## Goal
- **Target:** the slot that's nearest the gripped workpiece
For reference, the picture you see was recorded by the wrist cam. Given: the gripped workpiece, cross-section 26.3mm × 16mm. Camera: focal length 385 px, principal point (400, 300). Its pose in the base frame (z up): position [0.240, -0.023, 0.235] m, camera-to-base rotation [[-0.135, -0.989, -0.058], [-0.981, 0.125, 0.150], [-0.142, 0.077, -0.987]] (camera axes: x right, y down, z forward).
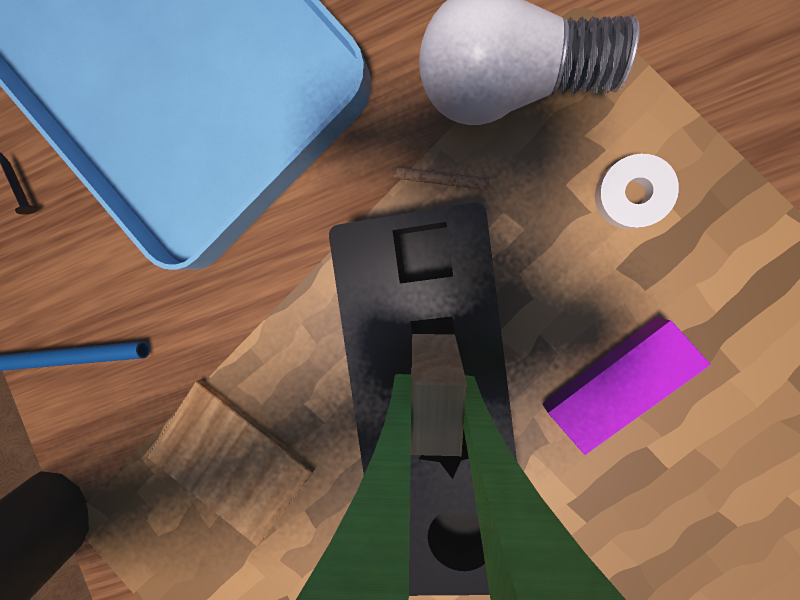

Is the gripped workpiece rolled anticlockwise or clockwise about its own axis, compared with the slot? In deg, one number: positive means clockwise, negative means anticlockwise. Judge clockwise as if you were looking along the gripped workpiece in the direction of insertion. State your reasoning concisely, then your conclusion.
Across its leading end, its midline runs from (413, 364) to (451, 365)
Matched to the slot, that would run from (413, 366) to (450, 362)
So it's rolled about 9° clockwise
Answer: 9
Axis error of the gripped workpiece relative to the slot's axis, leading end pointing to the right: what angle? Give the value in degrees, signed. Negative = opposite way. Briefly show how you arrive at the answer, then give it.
Leading end at (432, 364)
30 mm back along its center line: (436, 410)
If it were straight, that would be at (426, 388)
The difference has a component of 9.8 px to the right
At about 3.2 px/mm, that's 9.8 / 3.2 = 3.1 mm
Its back end leans asin(3.1 / 30) = 6° that way, so its leading end points to the left
Answer: -6
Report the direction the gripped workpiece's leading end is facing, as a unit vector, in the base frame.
[0.26, 0.07, -0.96]
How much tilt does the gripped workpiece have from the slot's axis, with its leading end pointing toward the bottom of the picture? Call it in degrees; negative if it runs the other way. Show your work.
Leading end at (432, 364)
30 mm back along its center line: (436, 410)
If it were straight, that would be at (426, 388)
The difference has a component of 23.0 px toward the bottom of the picture
At about 3.12 px/mm, that's 23.0 / 3.12 = 7.4 mm
Its back end leans asin(7.4 / 30) = 14° that way, so its leading end points toward the top of the picture
Answer: -14
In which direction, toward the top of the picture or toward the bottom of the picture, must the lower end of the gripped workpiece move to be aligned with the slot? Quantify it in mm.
2.1 mm up
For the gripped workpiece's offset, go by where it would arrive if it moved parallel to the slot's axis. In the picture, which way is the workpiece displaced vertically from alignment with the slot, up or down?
Down
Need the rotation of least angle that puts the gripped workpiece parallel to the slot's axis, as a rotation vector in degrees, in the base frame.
[-4, 15, 0]
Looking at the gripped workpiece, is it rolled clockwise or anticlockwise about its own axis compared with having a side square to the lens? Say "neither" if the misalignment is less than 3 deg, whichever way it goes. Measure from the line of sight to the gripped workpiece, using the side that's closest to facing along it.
Clockwise
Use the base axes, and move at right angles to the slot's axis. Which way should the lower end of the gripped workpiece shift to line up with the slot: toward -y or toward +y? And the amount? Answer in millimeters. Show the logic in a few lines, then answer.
Move to the right ≈ 0.6 mm, along [-0.14, -0.99, 0.00]
Move toward the bottom of the picture ≈ -2.1 mm, along [-0.99, 0.14, 0.00]
y: 0.6 × -0.99 + -2.1 × 0.14 = -0.9 mm
Answer: 0.9 mm -y
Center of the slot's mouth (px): (435, 351)
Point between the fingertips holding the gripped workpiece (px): (434, 380)
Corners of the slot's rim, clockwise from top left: (410, 321), (452, 316), (461, 382), (419, 386)
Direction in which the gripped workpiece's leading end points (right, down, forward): [0.04, -0.32, 0.95]
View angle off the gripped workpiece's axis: 28 deg
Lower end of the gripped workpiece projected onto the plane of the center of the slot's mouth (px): (434, 356)
